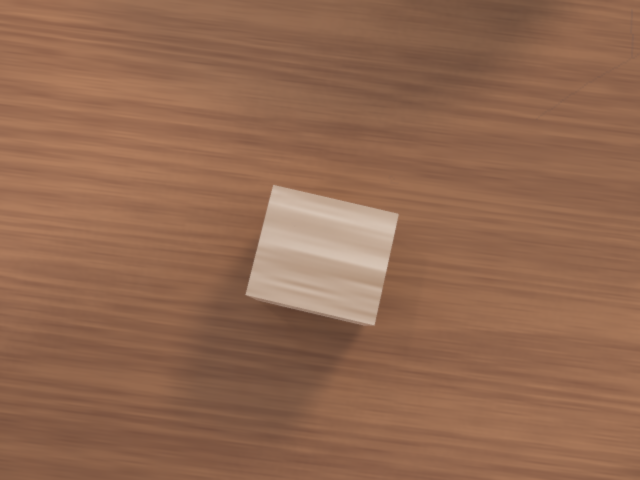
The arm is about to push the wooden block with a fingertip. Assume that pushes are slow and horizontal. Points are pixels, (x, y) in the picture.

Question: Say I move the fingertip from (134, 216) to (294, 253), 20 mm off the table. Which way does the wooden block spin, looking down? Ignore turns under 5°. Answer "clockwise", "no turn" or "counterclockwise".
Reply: no turn
